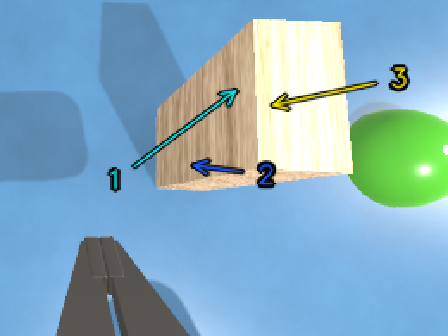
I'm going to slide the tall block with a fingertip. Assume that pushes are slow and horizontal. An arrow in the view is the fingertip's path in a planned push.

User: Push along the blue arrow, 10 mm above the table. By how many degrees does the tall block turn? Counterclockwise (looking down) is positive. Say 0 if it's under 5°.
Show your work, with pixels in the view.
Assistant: The push goes from (242, 171) to (194, 165).
In the view, it goes mostly left.
The center of mass is at (220, 130). Projected to the push's height, it's at (183, 147).
The push's line passes below the center of mass.
Pushing left, below the center of mass, turns it clockwise.
Answer: -28
